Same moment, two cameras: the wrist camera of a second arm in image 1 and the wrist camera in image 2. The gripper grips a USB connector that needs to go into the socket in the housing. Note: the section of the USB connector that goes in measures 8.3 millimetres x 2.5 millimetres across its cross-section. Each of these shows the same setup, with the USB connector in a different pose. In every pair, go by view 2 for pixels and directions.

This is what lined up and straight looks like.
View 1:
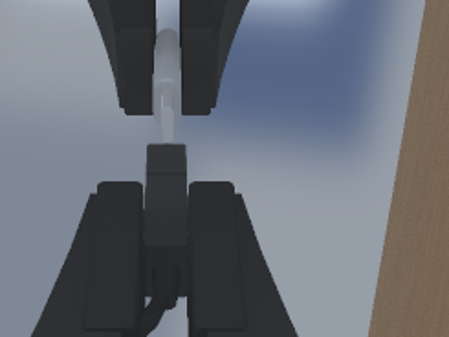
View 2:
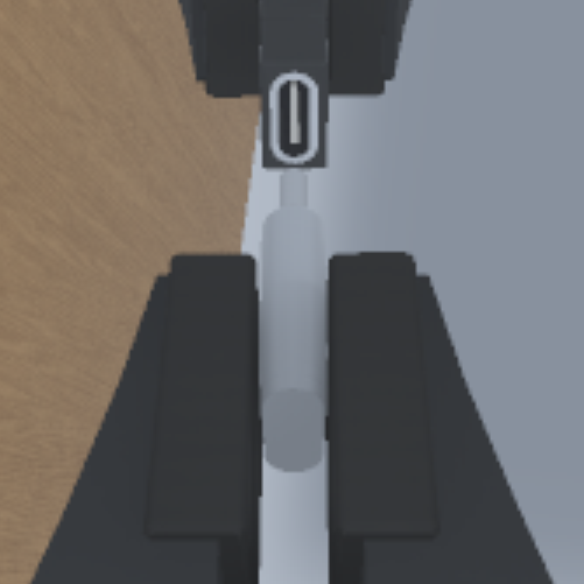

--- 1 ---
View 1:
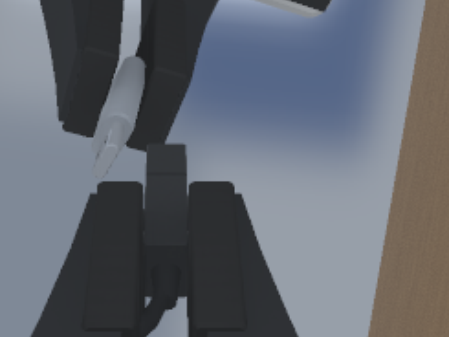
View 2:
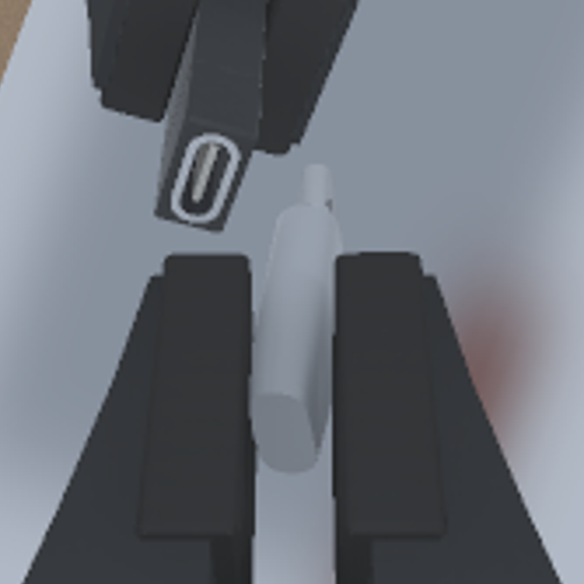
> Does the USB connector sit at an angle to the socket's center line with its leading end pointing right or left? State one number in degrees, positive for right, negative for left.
5.8
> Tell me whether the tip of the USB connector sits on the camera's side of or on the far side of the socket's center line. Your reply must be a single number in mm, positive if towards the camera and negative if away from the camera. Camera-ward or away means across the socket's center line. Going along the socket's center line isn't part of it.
-1.0
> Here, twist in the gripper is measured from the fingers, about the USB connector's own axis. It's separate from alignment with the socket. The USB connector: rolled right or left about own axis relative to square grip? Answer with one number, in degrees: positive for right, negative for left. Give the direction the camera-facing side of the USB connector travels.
-8.8
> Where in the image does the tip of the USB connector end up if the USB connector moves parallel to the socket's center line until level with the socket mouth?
(322, 195)
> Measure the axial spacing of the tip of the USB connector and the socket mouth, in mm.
0.4 mm

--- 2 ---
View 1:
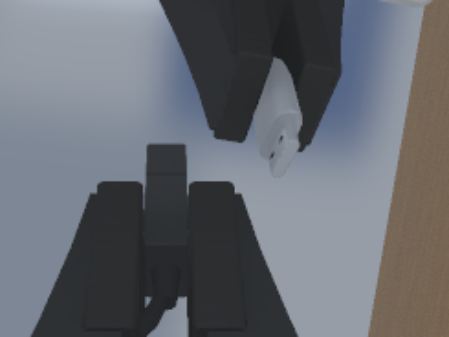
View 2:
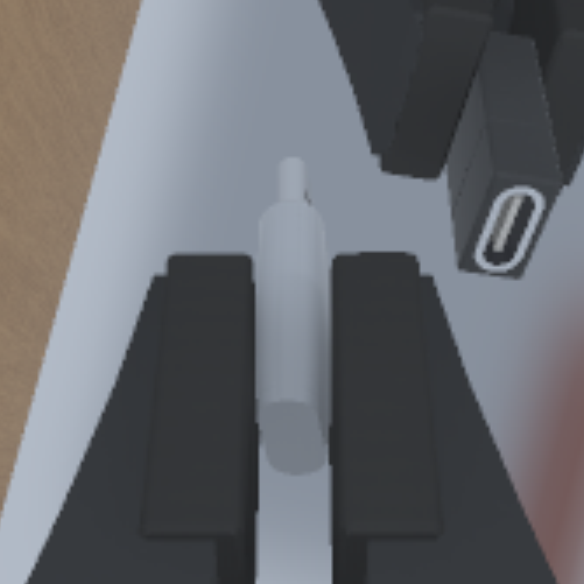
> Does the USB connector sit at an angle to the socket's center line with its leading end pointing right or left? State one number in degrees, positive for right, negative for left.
0.8
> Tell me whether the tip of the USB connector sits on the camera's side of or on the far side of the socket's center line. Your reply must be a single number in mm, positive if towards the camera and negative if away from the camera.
7.9
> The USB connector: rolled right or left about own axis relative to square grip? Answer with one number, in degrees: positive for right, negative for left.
-7.6
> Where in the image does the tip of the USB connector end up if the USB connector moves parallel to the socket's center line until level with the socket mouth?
(296, 182)
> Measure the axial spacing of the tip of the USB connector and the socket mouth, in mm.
1.1 mm

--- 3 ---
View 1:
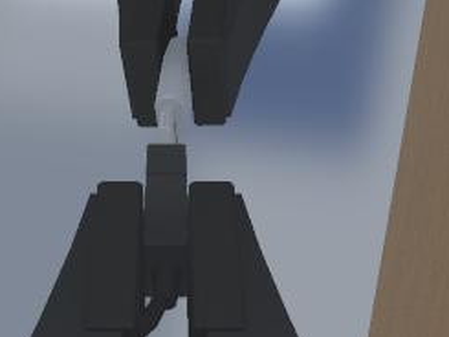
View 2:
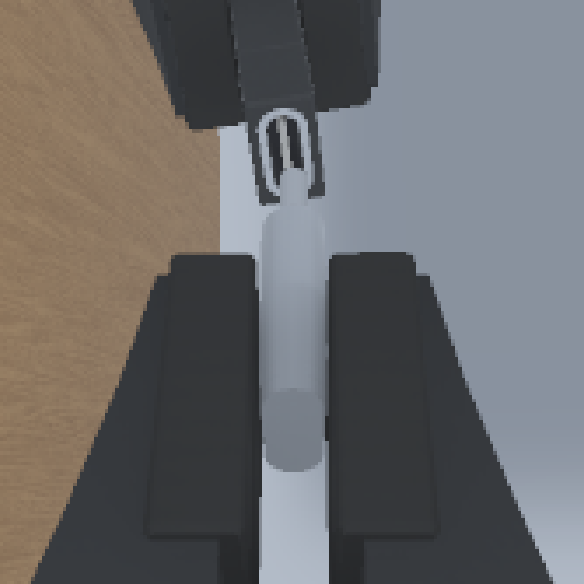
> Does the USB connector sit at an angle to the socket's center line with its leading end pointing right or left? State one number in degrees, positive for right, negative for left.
5.7
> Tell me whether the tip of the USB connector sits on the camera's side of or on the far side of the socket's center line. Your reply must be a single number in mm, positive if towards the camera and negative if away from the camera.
0.1
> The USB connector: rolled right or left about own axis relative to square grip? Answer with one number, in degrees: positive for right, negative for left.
0.0
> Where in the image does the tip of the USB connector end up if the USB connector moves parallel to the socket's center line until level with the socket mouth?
(286, 153)
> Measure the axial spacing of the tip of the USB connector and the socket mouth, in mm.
7.3 mm

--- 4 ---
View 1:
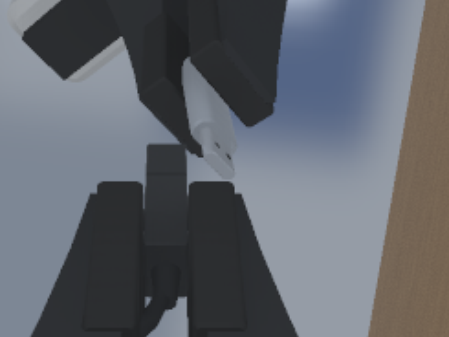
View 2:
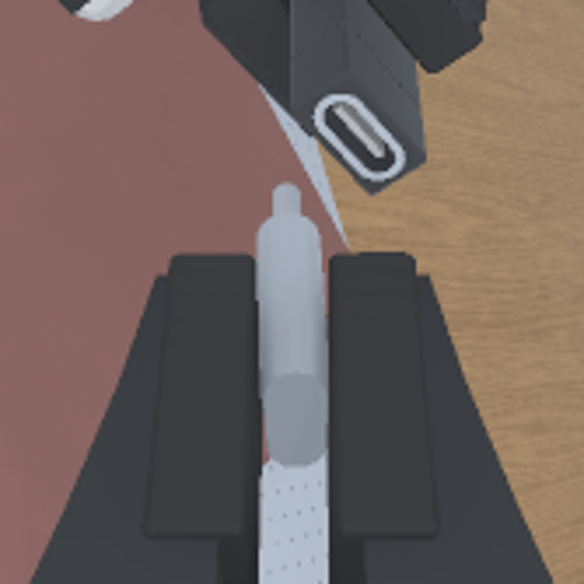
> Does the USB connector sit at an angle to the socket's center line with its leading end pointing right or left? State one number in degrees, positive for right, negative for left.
-1.9
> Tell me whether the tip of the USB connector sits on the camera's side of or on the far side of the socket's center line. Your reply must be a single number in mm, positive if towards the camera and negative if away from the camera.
-6.8
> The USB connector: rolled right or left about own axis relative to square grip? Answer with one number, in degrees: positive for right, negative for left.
-1.1
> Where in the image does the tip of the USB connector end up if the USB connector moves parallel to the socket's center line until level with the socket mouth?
(287, 200)
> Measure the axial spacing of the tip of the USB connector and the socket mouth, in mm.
3.1 mm
